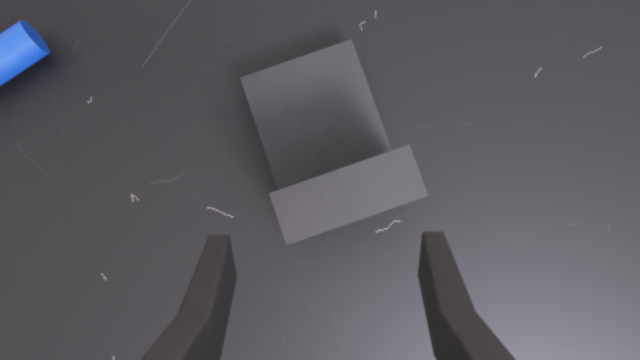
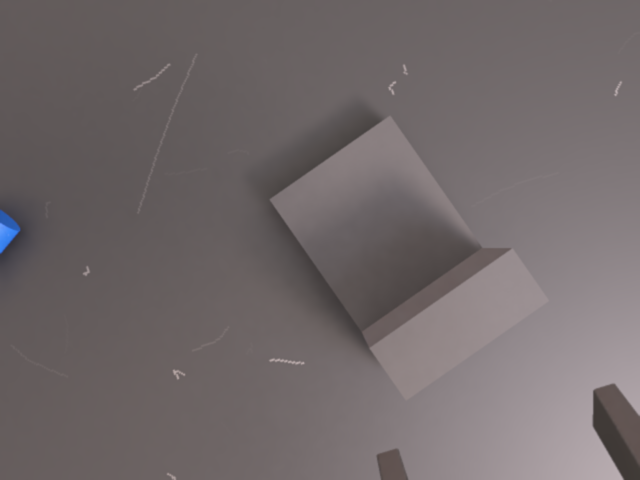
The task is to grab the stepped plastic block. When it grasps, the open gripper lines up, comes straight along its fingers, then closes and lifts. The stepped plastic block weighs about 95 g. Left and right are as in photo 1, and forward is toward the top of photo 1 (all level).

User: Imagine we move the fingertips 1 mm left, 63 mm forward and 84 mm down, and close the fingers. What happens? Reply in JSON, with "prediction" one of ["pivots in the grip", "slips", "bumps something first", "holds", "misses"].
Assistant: {"prediction": "bumps something first"}
